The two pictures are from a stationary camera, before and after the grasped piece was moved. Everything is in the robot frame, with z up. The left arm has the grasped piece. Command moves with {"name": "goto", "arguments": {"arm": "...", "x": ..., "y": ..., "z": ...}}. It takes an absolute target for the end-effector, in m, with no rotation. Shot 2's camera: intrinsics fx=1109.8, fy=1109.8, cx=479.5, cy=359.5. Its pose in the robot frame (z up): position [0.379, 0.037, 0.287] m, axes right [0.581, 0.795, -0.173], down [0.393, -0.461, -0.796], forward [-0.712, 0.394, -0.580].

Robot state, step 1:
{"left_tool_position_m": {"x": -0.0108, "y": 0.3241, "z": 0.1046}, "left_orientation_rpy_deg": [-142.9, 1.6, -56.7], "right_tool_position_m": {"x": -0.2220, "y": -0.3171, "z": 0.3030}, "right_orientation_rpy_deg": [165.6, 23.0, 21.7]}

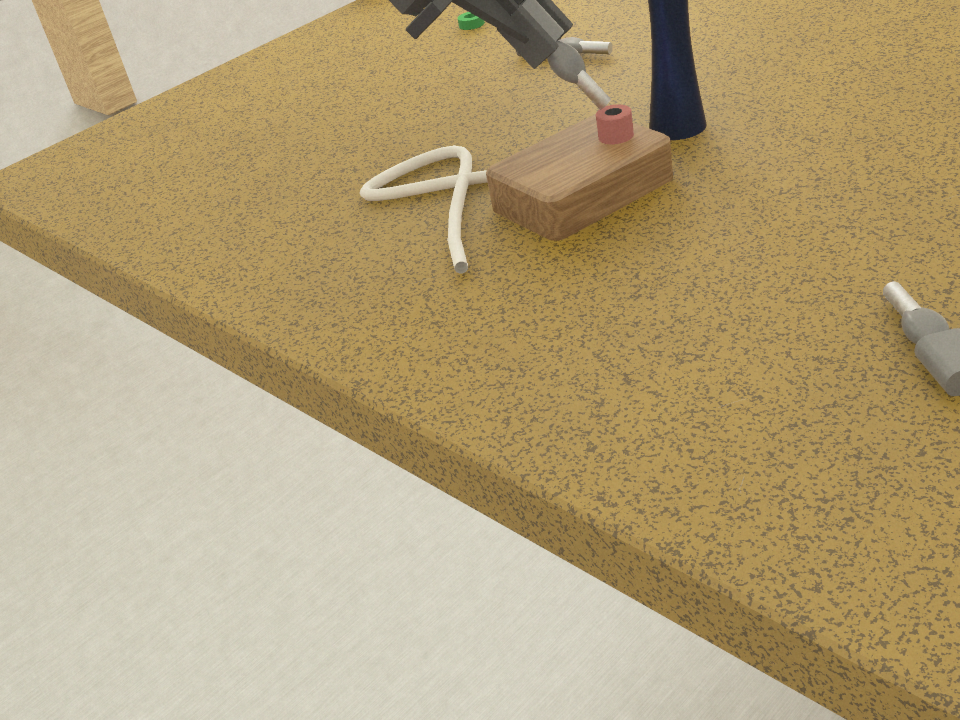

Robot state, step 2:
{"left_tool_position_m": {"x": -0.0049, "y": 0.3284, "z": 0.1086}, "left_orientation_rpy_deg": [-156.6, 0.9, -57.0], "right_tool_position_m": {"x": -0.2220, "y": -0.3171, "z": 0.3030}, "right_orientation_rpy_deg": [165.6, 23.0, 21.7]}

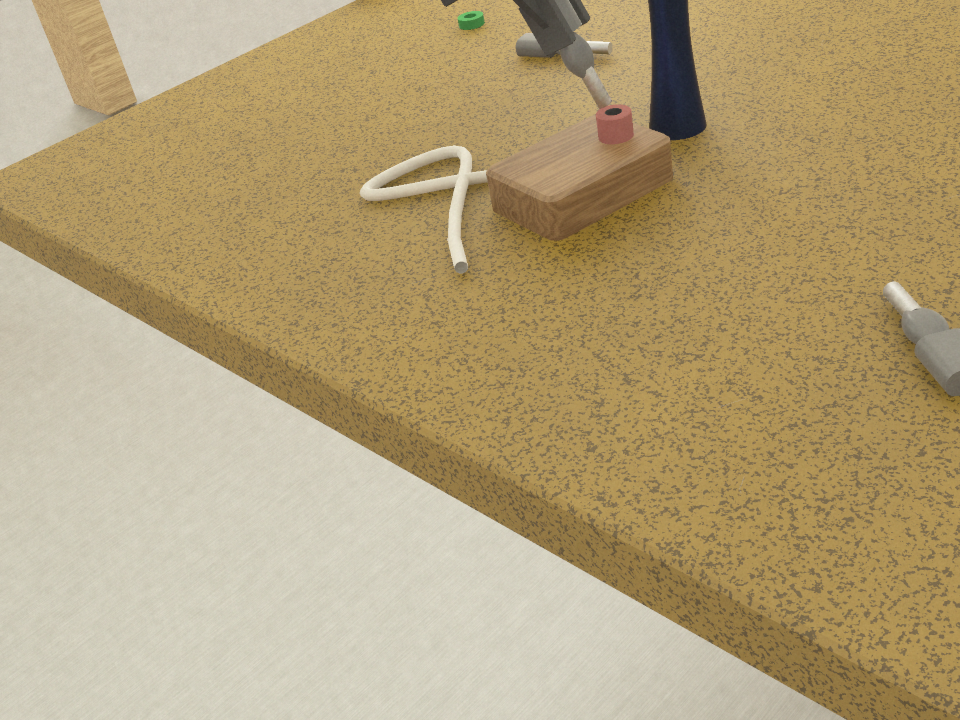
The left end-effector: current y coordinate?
0.3284 m

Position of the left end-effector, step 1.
{"x": -0.0108, "y": 0.3241, "z": 0.1046}

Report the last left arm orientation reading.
[-156.6, 0.9, -57.0]

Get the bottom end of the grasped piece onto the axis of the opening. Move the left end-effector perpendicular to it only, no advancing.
{"name": "goto", "arguments": {"arm": "left", "x": -0.0020, "y": 0.3301, "z": 0.1086}}

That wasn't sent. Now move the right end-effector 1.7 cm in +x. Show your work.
Now at {"x": -0.2220, "y": -0.3171, "z": 0.3030}
Move by {"x": 0.0170, "y": 0.0000, "z": 0.0000}
x: -0.2220 + 0.0170 = -0.2050
y: -0.3171 + 0.0000 = -0.3171
z: 0.3030 + 0.0000 = 0.3030
Answer: {"name": "goto", "arguments": {"arm": "right", "x": -0.2050, "y": -0.3171, "z": 0.3030}}
